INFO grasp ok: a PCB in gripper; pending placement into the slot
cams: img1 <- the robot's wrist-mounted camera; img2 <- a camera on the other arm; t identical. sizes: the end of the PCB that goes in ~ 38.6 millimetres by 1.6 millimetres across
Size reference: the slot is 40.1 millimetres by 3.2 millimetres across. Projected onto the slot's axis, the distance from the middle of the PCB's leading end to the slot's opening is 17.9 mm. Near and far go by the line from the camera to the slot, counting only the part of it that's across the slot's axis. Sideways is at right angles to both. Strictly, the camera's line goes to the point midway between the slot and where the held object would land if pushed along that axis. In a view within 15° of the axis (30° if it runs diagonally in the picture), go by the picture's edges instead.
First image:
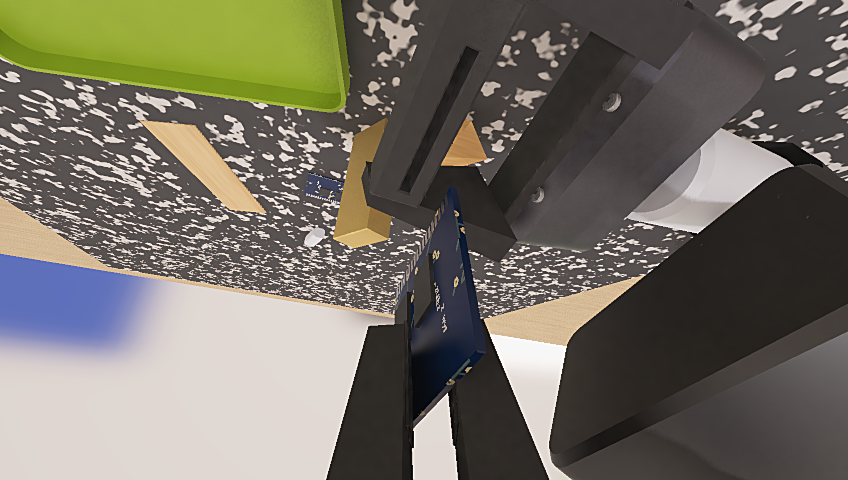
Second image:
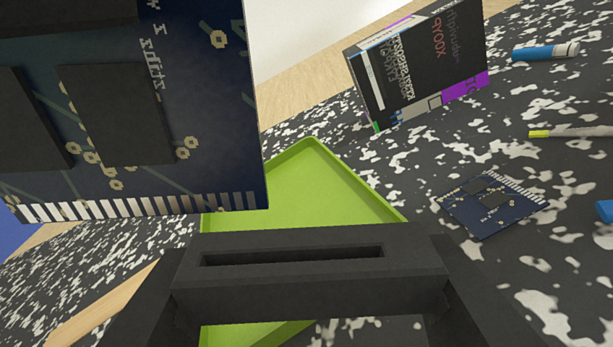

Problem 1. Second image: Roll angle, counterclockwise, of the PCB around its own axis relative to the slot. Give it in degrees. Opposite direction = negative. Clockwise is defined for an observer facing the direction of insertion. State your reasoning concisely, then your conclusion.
Across its leading end, its midline runs from (27, 221) to (268, 207)
Matched to the slot, that would run from (31, 219) to (268, 209)
So it's rolled about 2° counterclockwise
Answer: 2
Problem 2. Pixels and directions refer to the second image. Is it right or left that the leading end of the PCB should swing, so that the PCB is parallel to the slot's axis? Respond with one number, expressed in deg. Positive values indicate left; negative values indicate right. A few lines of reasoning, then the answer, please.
Leading end at (150, 214)
20 mm back along its center line: (94, 89)
If it were straight, that would be at (88, 91)
The difference has a component of 5.5 px right
At about 9.79 px/mm, that's 5.5 / 9.79 = 0.6 mm
Its back end leans asin(0.6 / 20) = 2° that way, so its leading end points left
Answer: -2
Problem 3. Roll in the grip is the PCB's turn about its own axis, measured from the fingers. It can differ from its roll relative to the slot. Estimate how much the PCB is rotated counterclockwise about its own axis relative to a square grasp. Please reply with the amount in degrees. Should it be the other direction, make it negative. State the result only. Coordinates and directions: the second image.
-24
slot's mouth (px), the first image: (433, 131)
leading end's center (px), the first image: (421, 246)
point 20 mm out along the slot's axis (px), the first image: (442, 178)
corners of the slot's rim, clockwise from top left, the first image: (466, 46), (479, 52), (409, 194), (399, 190)
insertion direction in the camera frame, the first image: [-0.06, -0.70, 0.71]
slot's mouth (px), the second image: (292, 254)
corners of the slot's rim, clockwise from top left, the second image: (202, 253), (381, 243), (385, 255), (197, 265)
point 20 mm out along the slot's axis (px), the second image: (284, 179)
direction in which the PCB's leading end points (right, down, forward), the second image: [0.02, 0.85, 0.53]
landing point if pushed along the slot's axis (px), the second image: (183, 280)
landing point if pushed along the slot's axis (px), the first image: (418, 202)
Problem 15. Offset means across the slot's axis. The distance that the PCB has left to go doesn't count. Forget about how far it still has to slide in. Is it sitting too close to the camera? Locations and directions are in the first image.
No
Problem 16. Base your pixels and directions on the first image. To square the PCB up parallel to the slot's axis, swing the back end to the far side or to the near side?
far side
